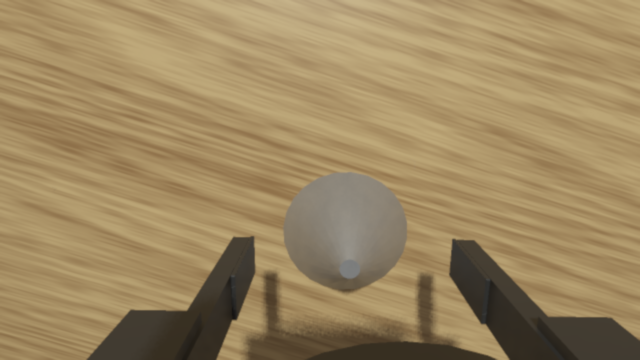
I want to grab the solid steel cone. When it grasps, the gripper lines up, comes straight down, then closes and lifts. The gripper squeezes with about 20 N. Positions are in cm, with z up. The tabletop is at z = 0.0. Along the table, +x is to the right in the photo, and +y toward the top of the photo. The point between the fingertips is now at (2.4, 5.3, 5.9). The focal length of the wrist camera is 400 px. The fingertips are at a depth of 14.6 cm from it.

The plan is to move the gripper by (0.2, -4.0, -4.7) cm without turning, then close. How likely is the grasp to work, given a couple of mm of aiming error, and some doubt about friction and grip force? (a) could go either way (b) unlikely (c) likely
b

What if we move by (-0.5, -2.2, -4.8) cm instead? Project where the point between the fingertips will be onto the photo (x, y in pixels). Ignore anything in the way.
(335, 257)

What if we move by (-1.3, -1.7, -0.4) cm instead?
(318, 292)

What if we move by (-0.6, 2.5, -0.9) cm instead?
(336, 183)

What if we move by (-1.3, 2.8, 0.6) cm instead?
(314, 185)
